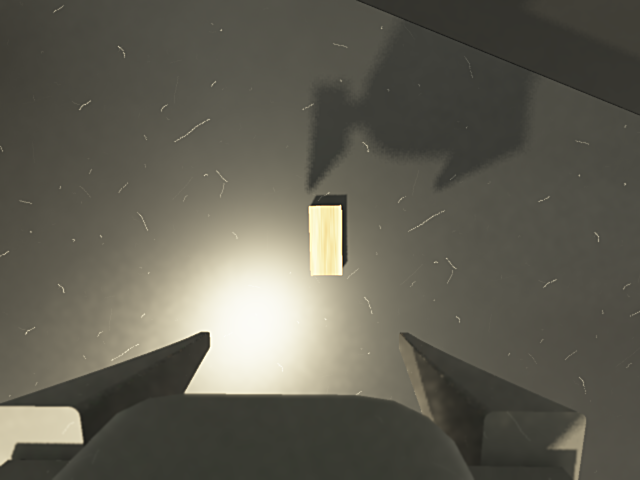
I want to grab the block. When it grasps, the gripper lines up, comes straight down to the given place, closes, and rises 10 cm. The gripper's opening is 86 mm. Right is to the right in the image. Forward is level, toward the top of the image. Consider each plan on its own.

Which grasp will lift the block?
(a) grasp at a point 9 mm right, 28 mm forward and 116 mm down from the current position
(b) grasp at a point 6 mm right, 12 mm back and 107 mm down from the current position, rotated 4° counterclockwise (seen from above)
(a)

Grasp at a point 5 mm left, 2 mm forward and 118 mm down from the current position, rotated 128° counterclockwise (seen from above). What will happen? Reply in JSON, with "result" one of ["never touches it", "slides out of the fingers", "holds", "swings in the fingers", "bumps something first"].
{"result": "slides out of the fingers"}

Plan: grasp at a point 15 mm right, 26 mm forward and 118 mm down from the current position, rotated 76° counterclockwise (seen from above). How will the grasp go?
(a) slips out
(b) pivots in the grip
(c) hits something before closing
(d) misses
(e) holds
e

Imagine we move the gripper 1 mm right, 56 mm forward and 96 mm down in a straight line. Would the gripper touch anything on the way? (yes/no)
no

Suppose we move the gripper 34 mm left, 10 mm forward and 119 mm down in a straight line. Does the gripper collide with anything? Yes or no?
Yes

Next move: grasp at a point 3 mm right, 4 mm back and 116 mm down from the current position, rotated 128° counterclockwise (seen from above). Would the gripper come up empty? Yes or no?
Yes

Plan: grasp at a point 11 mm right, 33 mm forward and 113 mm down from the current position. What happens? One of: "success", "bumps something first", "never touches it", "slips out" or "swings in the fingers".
success

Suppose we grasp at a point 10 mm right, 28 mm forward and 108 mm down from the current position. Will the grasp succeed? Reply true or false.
false

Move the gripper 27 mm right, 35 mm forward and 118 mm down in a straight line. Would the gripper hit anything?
No

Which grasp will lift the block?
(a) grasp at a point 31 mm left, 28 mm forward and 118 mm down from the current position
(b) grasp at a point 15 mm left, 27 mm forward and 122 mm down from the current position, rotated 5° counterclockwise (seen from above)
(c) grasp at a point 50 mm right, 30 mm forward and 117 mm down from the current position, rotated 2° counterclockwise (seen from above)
(b)

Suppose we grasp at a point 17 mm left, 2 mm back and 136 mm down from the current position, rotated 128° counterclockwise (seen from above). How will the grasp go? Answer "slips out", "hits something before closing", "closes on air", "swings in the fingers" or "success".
hits something before closing

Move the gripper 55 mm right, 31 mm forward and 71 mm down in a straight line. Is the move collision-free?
Yes.
